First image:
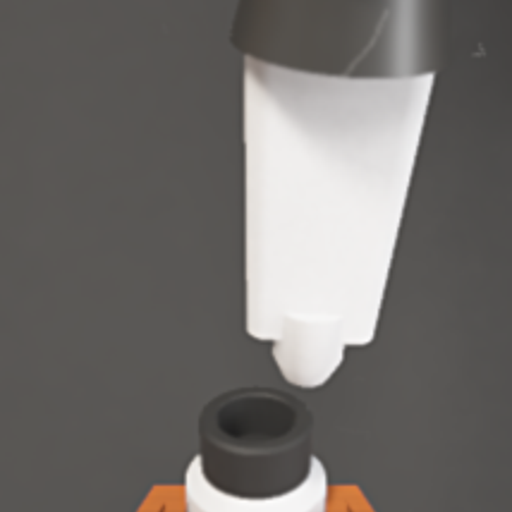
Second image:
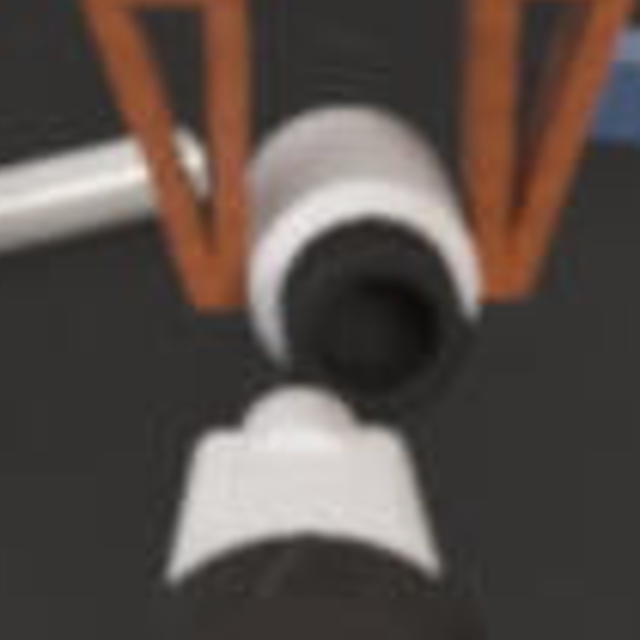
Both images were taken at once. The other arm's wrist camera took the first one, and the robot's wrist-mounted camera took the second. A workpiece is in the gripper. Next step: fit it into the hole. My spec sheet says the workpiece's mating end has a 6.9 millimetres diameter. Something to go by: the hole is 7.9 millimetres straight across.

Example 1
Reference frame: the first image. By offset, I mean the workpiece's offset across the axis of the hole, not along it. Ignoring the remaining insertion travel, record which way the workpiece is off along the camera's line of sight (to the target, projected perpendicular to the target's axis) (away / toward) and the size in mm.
Away, 4.9 mm
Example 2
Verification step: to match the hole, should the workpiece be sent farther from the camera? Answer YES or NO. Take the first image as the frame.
NO
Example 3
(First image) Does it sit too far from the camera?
Yes.
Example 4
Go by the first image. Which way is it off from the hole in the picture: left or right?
Right
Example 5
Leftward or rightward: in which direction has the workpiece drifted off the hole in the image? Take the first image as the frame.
Rightward
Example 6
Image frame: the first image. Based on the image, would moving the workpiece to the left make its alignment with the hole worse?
No
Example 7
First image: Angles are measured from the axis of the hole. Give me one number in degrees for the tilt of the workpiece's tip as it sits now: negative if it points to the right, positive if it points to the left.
+3°
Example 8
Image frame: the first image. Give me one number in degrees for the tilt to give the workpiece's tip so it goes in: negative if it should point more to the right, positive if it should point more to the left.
-3°
